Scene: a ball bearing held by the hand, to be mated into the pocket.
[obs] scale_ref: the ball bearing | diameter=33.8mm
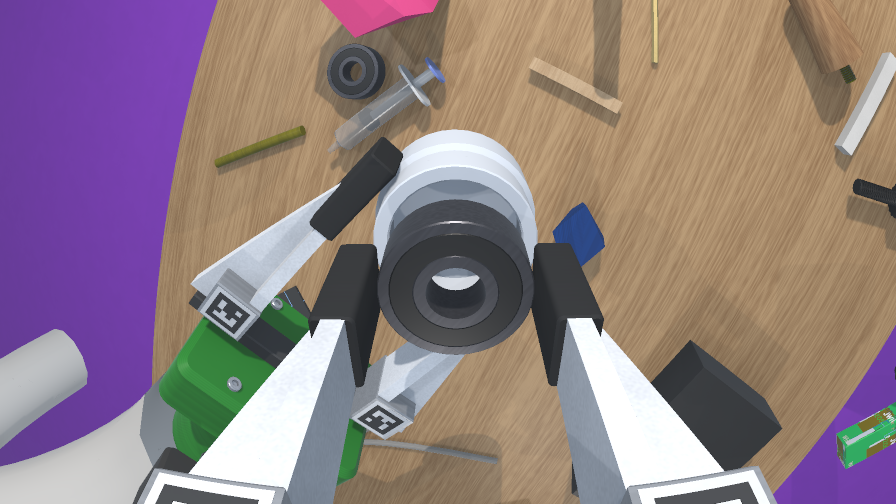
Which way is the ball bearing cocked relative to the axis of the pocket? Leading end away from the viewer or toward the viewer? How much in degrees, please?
0°
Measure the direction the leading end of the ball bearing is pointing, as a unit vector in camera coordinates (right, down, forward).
[0.01, -0.46, 0.89]
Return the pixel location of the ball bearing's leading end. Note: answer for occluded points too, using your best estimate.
(455, 266)
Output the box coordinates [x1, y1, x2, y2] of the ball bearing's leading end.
[383, 199, 527, 325]
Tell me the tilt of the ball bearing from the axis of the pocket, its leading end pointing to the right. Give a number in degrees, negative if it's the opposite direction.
0
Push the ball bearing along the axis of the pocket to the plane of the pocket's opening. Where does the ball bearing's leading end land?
(455, 244)
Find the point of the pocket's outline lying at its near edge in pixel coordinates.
(455, 181)
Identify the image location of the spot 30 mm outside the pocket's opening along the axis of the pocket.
(455, 312)
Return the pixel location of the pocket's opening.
(455, 244)
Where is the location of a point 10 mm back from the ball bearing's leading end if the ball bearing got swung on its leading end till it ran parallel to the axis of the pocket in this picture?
(455, 289)
